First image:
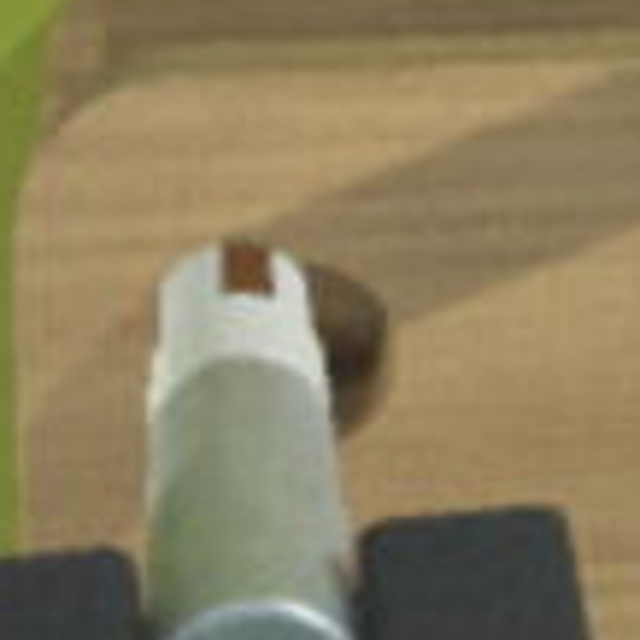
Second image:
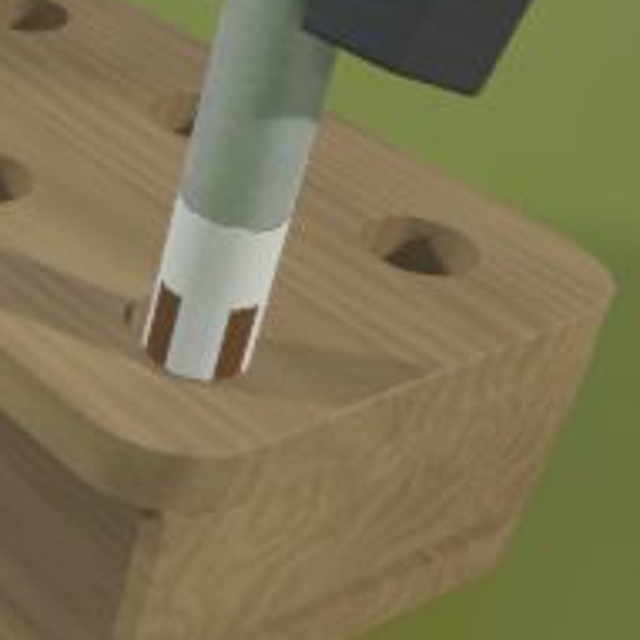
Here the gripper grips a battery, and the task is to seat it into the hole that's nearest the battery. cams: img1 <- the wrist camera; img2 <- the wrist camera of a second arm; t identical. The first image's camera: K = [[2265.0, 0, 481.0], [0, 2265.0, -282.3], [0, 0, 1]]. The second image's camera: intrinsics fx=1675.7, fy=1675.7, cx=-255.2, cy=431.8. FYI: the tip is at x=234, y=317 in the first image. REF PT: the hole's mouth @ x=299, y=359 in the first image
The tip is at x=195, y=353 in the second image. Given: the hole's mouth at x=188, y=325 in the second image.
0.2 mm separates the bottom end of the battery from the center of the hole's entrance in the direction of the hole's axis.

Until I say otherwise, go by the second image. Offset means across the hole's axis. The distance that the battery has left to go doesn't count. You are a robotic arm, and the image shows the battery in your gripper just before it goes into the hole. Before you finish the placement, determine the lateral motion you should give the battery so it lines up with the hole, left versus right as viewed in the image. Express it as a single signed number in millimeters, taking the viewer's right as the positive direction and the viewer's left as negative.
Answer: -1.3 mm

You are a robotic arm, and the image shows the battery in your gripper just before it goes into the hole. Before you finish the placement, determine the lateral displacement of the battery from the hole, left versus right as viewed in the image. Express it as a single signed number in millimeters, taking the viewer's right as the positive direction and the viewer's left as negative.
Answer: +1.3 mm

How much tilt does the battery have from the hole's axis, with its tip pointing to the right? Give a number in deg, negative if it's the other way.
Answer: 0

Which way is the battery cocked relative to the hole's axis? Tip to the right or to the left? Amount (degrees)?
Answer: 0°

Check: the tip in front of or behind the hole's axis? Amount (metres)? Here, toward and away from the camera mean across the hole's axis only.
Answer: 0.0051 m in front

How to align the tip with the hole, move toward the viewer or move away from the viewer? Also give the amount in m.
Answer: 0.0051 m away

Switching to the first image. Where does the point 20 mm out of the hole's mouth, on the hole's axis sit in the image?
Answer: x=317, y=508

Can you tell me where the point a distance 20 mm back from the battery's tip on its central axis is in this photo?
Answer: x=242, y=463

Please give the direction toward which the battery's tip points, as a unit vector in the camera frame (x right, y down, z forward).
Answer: [-0.13, -0.15, 0.98]

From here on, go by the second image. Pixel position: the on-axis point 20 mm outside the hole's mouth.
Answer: x=232, y=151

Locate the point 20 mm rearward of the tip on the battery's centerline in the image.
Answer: x=241, y=175

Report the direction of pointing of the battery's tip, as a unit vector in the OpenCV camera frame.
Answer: [-0.05, 0.80, 0.60]

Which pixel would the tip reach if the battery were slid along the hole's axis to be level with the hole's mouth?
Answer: x=194, y=354

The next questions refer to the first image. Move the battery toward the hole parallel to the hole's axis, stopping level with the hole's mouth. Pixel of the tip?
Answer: x=234, y=316

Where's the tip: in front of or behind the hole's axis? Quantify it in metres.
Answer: 0.0035 m in front
